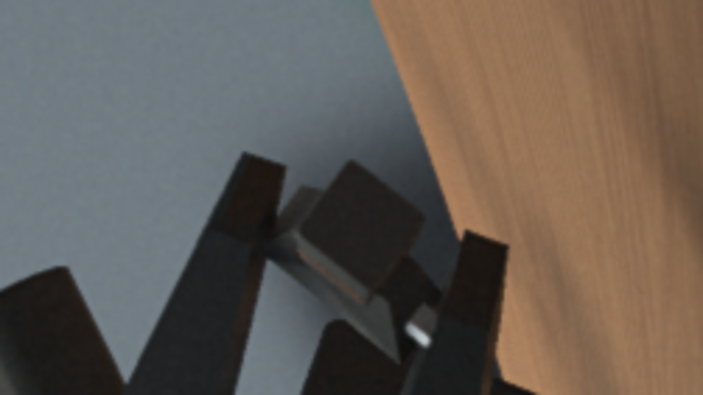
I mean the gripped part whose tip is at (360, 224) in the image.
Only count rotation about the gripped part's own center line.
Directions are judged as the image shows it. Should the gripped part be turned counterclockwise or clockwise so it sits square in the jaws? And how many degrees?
Counterclockwise, 19 degrees

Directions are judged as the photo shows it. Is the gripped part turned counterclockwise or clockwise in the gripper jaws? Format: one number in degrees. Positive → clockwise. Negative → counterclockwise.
19

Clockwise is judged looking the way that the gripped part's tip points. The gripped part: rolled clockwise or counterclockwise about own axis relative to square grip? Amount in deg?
Counterclockwise, 19 degrees
